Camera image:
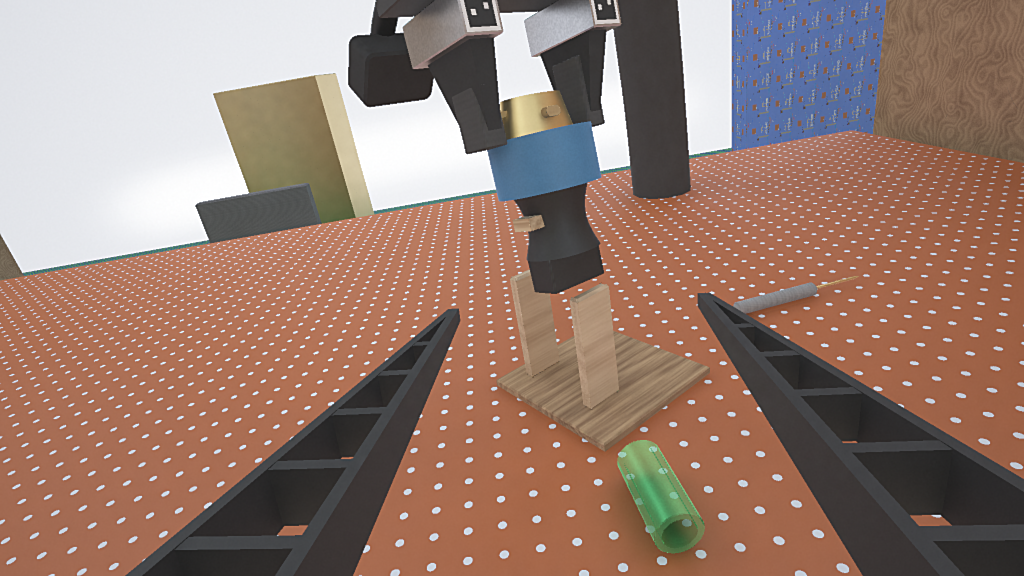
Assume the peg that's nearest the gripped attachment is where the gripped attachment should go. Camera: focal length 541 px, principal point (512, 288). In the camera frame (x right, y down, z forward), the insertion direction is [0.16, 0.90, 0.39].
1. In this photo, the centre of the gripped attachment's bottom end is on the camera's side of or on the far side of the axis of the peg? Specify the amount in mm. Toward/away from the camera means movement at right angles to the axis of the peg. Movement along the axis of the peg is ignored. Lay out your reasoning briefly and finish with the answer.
Leading end at (569, 282), peg at (589, 290)
Gap along the axis ≈ 7.9 mm
Pushed straight on, it lands at (571, 298)
Its miss has a component of 5.2 px towards the camera
Scale that way ≈ 0.9 px/mm
Offset = 5.2 / 0.9 = 5.8 mm
Answer: 5.8 mm to the camera's side
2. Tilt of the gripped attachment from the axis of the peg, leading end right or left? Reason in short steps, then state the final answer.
Leading end at (569, 282)
50 mm back along its center line: (547, 175)
If it were straight, that would be at (556, 176)
The difference has a component of 9.3 px left
At about 2.32 px/mm, that's 9.3 / 2.32 = 4.0 mm
Its upper end leans asin(4.0 / 50) = 5° that way, so its leading end points right
Answer: right
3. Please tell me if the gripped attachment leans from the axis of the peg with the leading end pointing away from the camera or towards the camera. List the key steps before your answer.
If it were straight, the gripped attachment would be seen about 66° from end-on
It's seen about 77° from end-on
Its upper end leans 77 - 66 = 11° away from the camera, so its leading end points towards the camera
Answer: towards
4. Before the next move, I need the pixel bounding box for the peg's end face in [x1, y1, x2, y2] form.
[569, 282, 608, 300]
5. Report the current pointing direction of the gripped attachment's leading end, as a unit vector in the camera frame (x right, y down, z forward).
[0.23, 0.95, 0.21]
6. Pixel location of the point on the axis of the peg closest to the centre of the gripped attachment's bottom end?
(587, 275)
